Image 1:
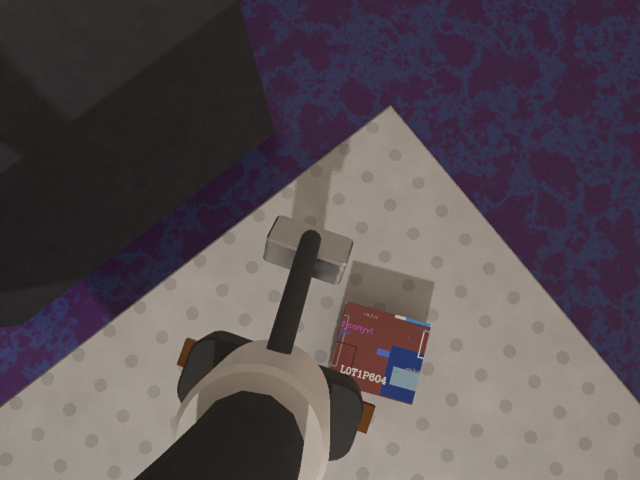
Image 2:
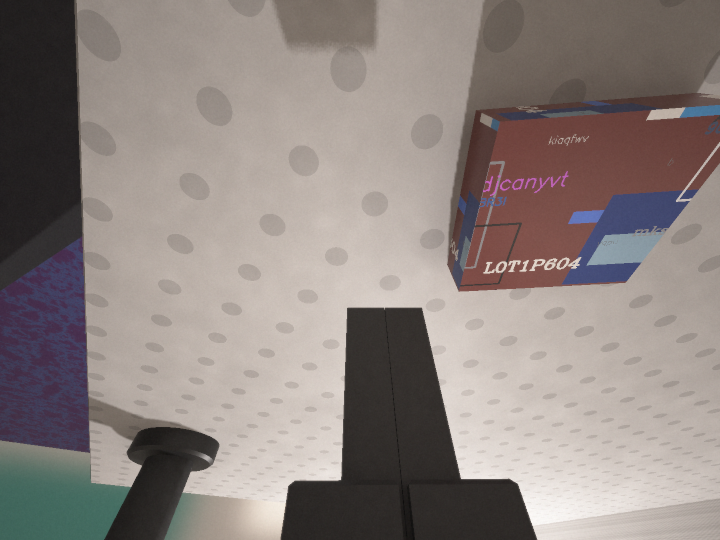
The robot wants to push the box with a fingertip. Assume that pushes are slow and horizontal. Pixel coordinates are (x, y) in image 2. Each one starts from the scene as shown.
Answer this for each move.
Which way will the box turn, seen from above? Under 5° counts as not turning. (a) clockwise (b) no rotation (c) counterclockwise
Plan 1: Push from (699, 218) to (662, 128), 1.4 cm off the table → c
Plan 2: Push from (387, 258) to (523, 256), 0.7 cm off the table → c
